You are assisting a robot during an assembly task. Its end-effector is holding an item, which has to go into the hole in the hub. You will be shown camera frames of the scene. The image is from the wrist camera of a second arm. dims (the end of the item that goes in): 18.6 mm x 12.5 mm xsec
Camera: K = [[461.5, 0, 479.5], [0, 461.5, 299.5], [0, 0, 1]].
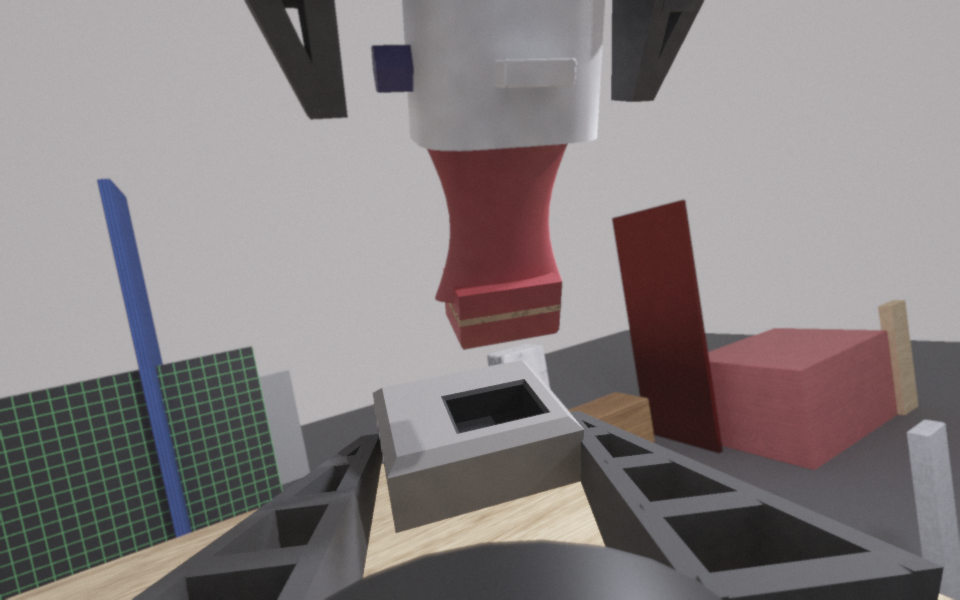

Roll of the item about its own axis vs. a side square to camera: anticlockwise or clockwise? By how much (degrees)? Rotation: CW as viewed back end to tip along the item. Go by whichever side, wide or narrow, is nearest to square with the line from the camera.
Anticlockwise, 18 degrees

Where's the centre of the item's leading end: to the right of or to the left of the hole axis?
Right

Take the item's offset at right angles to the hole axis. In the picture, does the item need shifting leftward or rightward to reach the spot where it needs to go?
It needs shifting leftward.

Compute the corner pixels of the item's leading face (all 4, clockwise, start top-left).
(448, 318), (531, 305), (556, 333), (463, 350)

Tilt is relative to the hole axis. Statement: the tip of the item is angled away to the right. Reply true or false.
false

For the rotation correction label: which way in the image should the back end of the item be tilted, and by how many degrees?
Left, 2°

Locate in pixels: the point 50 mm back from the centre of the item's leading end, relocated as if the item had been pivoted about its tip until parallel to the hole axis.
(490, 25)

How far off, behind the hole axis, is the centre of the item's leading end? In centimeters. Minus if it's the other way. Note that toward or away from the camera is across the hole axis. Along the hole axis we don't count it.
-0.61

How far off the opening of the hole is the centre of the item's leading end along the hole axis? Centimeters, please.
2.17 cm

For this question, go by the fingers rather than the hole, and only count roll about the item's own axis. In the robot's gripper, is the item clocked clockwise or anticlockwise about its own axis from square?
Clockwise

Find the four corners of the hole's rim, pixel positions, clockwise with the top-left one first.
(444, 397), (522, 381), (545, 411), (459, 430)

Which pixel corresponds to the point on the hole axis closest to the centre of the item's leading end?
(489, 313)

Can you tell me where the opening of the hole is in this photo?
(493, 404)

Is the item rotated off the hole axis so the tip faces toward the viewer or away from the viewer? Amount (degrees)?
Away, 6 degrees

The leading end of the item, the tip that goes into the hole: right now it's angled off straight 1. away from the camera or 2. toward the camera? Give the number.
1

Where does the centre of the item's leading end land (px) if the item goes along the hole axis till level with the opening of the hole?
(503, 420)

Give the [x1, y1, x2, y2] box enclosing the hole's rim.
[444, 381, 545, 430]

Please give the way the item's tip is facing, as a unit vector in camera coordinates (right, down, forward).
[0.02, 0.89, 0.46]

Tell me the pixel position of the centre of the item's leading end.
(500, 325)
